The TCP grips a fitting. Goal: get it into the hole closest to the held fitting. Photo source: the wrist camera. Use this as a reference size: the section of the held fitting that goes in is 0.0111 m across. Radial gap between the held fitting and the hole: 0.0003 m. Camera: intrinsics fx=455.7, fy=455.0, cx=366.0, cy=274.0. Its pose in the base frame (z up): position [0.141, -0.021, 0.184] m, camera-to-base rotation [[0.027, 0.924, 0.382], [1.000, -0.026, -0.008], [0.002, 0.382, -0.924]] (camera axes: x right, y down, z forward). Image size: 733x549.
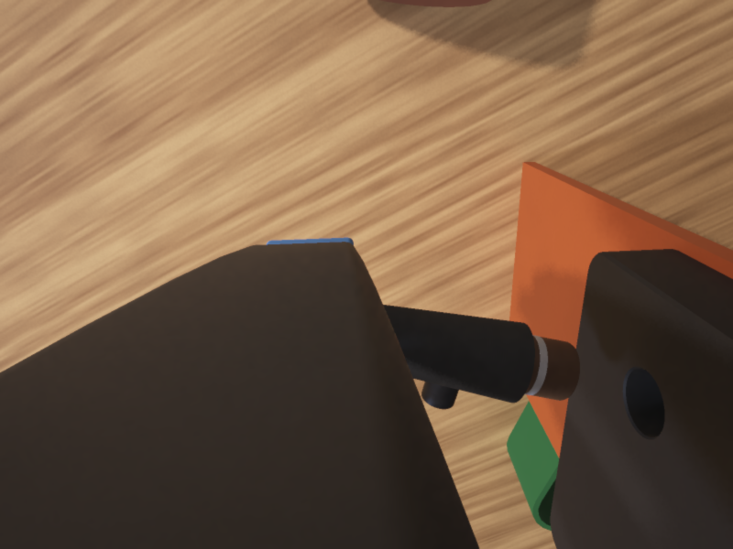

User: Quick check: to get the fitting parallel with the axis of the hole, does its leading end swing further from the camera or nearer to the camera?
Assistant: Nearer
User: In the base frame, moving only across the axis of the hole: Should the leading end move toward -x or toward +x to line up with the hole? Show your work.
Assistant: Move toward the bottom of the picture ≈ 6.0 mm, along [0.80, 0.01, 0.61]
Move further from the camera ≈ -4.0 mm, along [0.61, 0.01, -0.80]
x: 6.0 × 0.8 + -4.0 × 0.61 = 2.4 mm
=> +x
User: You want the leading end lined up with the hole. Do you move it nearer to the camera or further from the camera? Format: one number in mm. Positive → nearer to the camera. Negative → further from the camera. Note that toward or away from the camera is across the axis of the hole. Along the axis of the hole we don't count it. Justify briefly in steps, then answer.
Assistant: Leading end at [564, 371], hole at [642, 402]
Gap along the axis ≈ 11.3 mm
Pushed straight in, it lands at [624, 368]
Its miss has a component of 11.7 px further from the camera
Scale that way ≈ 2.96 px/mm
Offset = 11.7 / 2.96 = 4.0 mm
=> 4.0
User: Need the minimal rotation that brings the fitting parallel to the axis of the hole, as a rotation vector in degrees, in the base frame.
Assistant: [-1, 0, 14]
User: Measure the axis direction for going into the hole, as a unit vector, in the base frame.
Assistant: [-0.02, 1.00, 0.00]
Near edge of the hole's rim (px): [662, 402]
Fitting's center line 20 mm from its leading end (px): [462, 351]
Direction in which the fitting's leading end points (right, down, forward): [0.98, 0.19, 0.06]
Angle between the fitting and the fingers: 92 degrees
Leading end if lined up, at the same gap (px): [578, 404]
